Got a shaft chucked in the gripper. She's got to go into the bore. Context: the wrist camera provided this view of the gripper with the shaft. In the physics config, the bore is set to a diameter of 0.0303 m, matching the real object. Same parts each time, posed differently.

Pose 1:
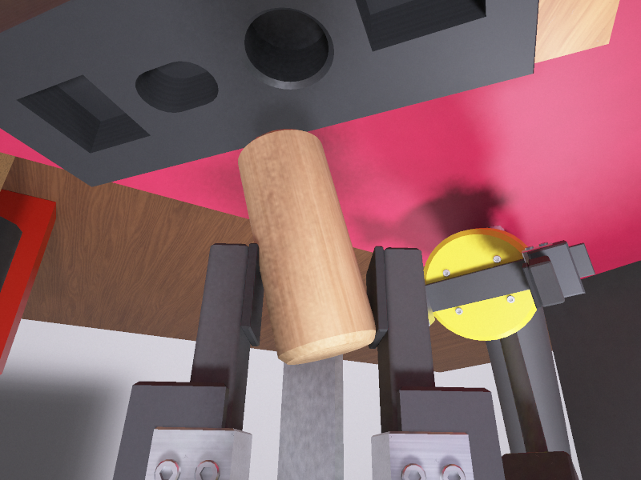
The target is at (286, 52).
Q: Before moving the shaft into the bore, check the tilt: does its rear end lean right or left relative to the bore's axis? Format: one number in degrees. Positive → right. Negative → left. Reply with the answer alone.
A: 16
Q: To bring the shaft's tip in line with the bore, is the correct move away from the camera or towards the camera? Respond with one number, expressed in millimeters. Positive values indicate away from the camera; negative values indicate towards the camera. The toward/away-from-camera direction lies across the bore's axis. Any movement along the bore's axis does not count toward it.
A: -4
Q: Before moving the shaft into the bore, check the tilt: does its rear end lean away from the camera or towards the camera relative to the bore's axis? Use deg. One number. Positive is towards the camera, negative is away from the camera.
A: -3
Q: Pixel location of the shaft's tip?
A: (279, 152)
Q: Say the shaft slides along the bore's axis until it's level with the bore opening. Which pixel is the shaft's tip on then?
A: (286, 61)

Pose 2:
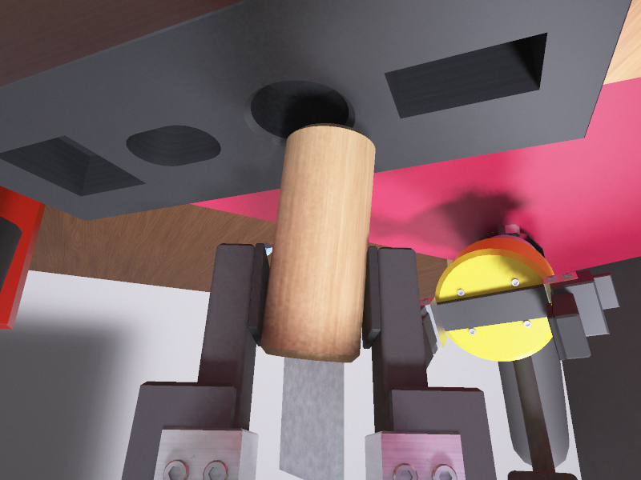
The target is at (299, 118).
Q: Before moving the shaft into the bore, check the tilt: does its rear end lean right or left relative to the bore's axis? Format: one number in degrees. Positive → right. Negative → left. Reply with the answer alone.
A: -4
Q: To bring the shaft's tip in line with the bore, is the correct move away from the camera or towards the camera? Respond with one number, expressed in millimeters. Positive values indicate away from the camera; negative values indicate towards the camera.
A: -3
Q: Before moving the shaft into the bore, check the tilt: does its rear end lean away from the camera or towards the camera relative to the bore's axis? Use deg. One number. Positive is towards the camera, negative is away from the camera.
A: -6
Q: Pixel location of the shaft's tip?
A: (331, 142)
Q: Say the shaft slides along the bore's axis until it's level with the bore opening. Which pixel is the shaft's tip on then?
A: (331, 126)

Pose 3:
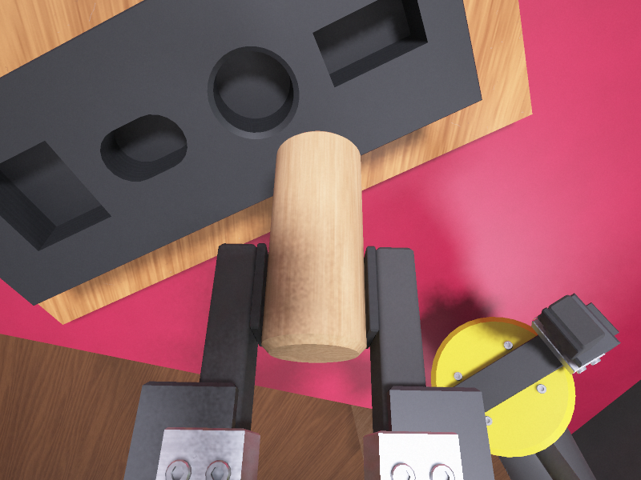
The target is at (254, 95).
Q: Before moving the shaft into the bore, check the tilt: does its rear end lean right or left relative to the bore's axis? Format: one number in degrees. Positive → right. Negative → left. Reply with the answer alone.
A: -12
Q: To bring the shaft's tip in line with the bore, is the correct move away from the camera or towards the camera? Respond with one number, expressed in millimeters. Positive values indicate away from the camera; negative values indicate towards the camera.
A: -14
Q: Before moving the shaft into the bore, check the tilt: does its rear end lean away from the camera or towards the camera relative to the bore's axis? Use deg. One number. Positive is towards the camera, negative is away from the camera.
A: -28
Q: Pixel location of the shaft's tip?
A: (318, 155)
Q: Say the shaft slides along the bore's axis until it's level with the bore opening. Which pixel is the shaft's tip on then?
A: (307, 122)

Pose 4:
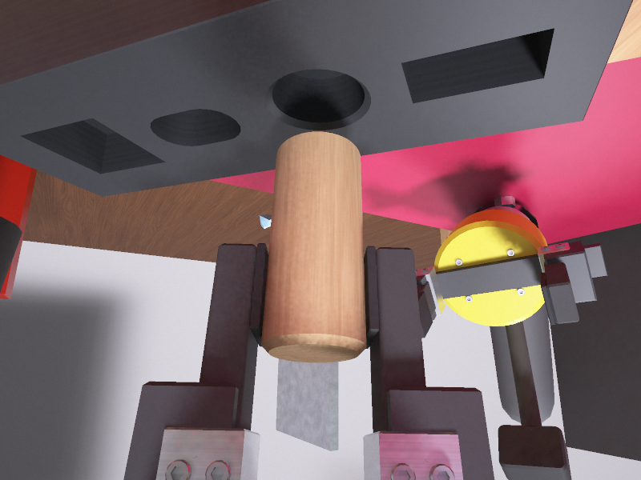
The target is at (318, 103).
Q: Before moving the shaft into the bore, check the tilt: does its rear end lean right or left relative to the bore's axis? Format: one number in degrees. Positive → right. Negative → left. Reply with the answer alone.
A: -1
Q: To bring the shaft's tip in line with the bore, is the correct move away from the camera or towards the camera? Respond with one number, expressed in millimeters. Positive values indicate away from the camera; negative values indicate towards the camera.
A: -6
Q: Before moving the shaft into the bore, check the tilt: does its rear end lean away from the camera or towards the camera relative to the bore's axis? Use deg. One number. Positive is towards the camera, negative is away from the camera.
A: 12
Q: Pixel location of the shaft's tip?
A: (318, 155)
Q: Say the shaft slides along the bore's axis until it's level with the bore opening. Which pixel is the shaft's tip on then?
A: (319, 113)

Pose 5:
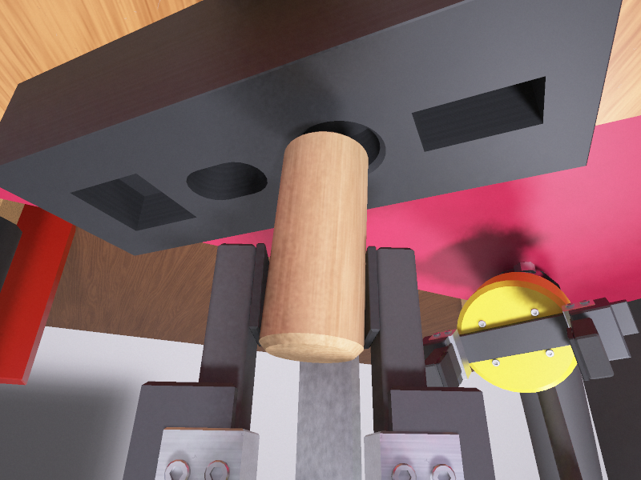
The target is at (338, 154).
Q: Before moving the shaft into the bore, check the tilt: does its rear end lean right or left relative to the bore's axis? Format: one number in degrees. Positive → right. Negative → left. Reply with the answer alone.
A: -3
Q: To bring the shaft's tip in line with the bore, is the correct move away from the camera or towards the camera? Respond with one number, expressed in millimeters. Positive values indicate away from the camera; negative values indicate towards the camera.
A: 10
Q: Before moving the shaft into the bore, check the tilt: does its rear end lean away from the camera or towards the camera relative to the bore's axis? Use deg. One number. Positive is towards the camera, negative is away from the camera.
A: 0
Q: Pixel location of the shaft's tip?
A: (326, 155)
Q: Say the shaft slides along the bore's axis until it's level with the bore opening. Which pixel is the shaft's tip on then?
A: (326, 134)

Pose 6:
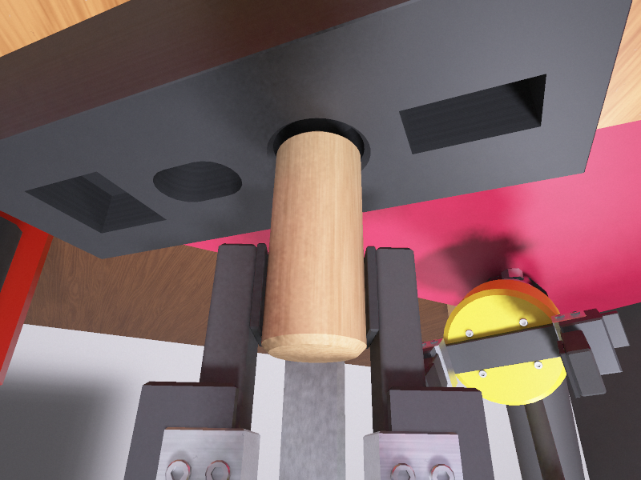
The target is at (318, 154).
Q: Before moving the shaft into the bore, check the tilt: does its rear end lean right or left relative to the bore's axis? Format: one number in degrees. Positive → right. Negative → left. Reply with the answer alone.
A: 0
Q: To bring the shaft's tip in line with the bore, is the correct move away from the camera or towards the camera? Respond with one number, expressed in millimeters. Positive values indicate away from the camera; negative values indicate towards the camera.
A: 0
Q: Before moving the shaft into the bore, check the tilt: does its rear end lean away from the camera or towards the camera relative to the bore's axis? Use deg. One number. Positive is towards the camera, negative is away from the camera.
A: 0
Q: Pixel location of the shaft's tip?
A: (318, 155)
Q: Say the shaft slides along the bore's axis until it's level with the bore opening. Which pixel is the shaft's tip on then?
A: (318, 154)

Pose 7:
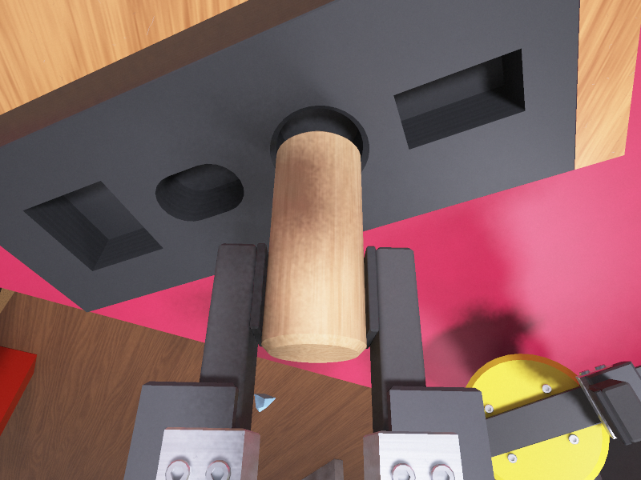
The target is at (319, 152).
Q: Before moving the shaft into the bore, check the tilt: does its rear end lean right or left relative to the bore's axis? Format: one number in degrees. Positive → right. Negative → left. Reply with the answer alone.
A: -2
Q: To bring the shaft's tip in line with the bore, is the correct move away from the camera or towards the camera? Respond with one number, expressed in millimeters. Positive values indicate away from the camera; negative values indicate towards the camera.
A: 3
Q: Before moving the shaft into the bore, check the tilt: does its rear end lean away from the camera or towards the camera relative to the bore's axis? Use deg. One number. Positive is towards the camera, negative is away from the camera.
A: -20
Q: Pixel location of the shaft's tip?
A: (318, 155)
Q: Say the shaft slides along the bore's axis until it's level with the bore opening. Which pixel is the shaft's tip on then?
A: (318, 145)

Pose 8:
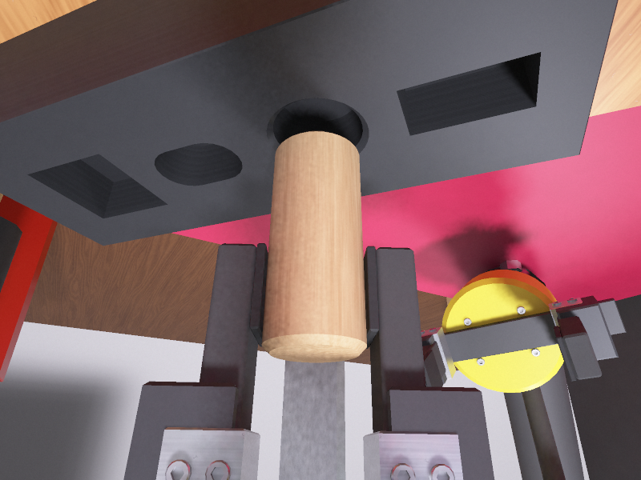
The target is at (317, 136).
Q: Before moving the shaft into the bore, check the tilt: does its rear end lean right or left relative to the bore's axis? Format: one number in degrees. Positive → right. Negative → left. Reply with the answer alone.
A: 1
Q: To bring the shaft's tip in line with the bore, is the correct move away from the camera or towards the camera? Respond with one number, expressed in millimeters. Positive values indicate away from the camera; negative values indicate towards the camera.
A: -1
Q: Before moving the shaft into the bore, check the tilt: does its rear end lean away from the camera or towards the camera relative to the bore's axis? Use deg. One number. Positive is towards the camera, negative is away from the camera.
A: 0
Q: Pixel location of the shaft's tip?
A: (317, 154)
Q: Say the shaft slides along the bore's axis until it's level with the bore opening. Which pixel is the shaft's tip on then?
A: (317, 138)
